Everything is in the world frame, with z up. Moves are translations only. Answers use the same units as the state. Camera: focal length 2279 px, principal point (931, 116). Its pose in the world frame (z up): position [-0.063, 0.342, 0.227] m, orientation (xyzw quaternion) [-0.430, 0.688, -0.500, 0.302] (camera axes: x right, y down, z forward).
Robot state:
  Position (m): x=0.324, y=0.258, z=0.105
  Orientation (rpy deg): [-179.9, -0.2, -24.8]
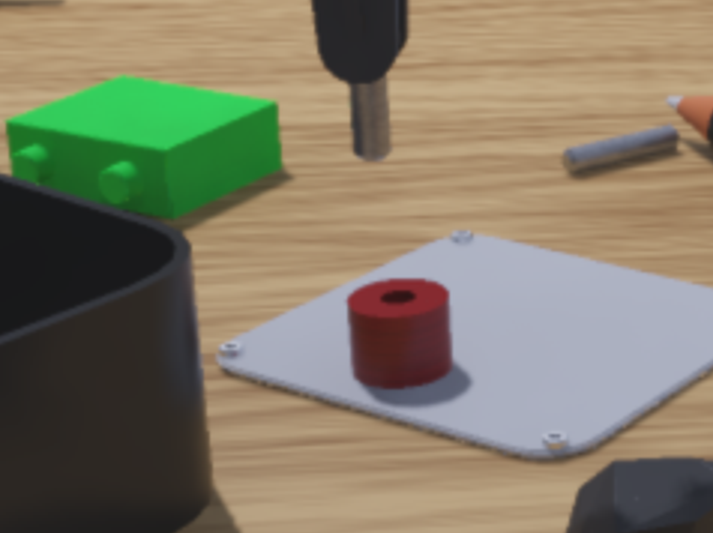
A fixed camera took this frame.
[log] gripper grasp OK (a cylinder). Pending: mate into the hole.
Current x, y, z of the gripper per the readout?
x=0.324, y=0.258, z=0.105
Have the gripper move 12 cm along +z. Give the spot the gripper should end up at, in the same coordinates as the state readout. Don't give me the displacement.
x=0.324, y=0.258, z=0.225
